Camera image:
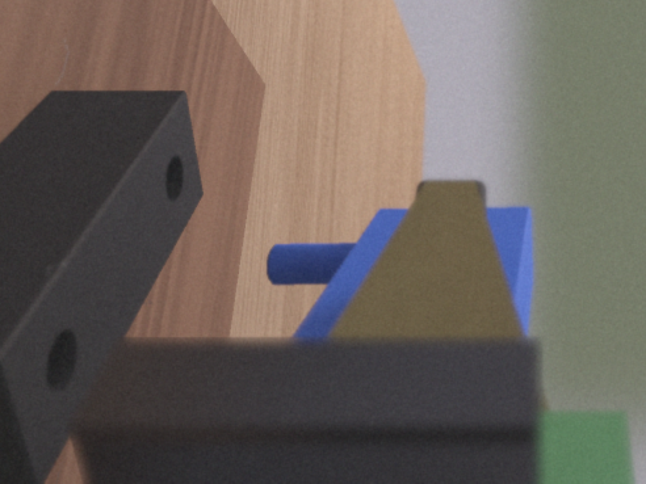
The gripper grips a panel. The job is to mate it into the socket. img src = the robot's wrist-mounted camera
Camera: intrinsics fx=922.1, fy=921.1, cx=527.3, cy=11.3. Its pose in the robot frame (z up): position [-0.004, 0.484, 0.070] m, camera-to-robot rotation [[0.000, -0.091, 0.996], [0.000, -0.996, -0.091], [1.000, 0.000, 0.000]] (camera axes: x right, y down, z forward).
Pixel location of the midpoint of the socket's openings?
x=126, y=257
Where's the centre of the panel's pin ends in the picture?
x=227, y=313
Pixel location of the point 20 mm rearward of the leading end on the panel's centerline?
x=383, y=312
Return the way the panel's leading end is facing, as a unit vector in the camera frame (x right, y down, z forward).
[-1.00, 0.03, 0.05]
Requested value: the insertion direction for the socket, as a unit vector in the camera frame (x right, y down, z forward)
[-1.00, 0.00, 0.00]
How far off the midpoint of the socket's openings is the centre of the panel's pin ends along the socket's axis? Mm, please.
11.8 mm
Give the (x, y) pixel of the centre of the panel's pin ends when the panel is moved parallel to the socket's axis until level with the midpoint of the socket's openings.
x=135, y=313
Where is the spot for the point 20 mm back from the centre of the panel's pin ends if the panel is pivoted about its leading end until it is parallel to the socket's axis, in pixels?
x=385, y=313
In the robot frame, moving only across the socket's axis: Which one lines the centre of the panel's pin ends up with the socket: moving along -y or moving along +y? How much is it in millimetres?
8.0 mm +y
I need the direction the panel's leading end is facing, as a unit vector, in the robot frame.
[0.05, -0.03, -1.00]
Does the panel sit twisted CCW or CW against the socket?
It sits twisted 19° CW.
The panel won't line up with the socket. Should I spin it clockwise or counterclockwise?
Spin it 19° counterclockwise.
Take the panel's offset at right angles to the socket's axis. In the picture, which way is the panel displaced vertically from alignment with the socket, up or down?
Down
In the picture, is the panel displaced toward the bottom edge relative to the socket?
Yes
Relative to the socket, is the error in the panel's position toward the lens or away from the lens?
Away from the lens
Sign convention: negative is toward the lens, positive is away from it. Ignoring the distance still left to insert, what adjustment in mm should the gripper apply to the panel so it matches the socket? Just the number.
-4.7
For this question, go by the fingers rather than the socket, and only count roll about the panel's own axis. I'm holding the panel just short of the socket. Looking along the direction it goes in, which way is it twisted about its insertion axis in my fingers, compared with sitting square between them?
Clockwise
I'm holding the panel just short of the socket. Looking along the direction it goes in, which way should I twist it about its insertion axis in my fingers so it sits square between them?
Counterclockwise
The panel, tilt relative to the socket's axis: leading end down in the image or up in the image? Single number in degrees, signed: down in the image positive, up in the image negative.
+1
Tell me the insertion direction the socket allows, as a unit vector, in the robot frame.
[0.00, 0.00, -1.00]
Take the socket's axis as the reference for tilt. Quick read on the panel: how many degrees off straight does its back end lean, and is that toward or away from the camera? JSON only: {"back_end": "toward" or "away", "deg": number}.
{"back_end": "toward", "deg": 3}
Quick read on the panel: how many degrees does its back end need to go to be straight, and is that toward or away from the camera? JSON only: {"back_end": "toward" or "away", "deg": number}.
{"back_end": "away", "deg": 3}
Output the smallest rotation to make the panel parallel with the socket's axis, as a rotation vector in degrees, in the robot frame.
[2, 3, 0]
